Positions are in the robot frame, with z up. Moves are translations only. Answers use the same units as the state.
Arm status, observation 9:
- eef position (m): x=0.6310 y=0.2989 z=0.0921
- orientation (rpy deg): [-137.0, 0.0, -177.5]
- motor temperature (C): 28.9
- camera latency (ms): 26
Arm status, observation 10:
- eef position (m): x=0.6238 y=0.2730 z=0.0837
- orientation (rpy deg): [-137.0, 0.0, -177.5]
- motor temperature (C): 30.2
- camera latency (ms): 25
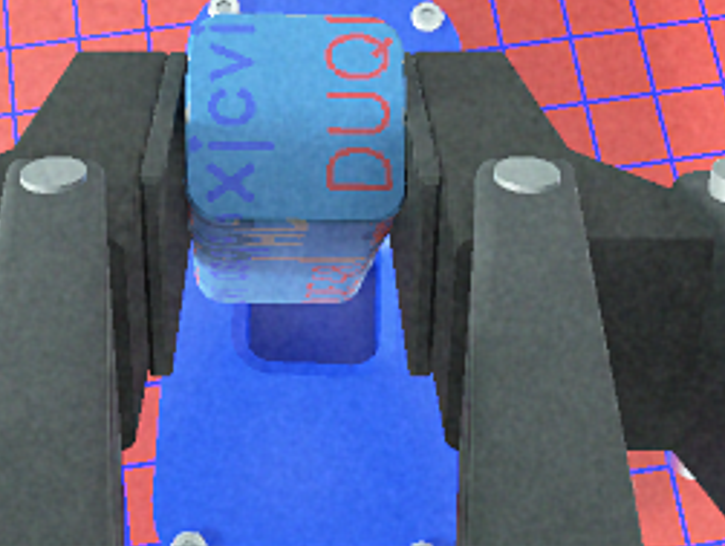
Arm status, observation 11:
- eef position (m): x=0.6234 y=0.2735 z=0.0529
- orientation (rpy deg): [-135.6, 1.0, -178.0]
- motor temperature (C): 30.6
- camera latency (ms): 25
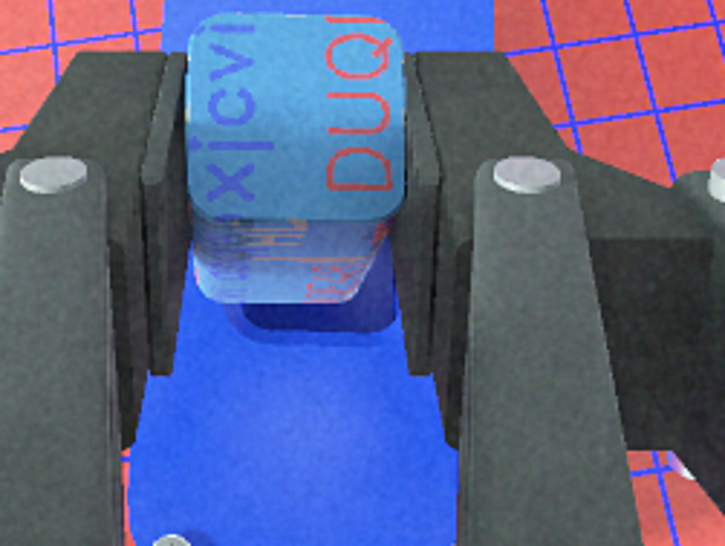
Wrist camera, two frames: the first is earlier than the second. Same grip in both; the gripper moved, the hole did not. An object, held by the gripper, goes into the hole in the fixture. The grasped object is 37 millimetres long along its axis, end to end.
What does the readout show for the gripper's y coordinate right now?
0.2735 m

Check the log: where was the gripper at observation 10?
x=0.6238 y=0.2730 z=0.0837

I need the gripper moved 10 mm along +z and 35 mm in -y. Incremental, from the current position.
x=0.0000 y=-0.0350 z=0.0100
